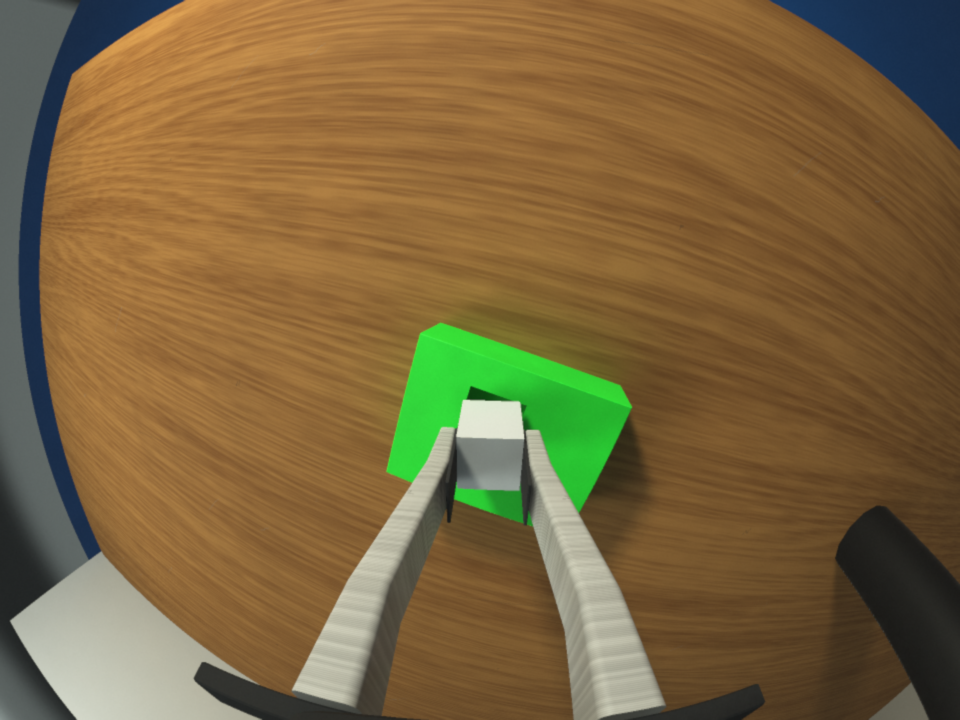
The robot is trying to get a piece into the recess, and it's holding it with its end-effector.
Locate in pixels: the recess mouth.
[489, 421]
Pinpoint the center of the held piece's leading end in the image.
[490, 425]
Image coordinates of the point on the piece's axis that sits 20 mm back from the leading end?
[489, 450]
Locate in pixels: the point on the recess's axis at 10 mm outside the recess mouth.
[486, 430]
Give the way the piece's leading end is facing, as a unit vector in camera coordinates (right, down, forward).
[0.04, -0.35, 0.93]
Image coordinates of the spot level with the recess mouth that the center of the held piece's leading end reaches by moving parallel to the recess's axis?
[492, 421]
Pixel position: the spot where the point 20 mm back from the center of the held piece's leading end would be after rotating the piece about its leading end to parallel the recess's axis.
[482, 444]
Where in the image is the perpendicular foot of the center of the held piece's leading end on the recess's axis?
[488, 425]
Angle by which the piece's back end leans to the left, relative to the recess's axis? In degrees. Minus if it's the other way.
-10
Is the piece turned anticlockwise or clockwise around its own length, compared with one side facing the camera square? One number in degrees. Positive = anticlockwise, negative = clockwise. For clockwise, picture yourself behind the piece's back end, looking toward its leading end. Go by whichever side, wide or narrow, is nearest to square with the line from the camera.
0
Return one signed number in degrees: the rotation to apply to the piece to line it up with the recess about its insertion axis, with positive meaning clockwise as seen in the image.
16
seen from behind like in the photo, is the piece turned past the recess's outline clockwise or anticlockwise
anticlockwise
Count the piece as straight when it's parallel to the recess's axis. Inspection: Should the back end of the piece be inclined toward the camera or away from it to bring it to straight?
The back end should be inclined 4° toward the camera.
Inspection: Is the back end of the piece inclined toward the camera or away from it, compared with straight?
The back end is inclined 4° away from the camera.
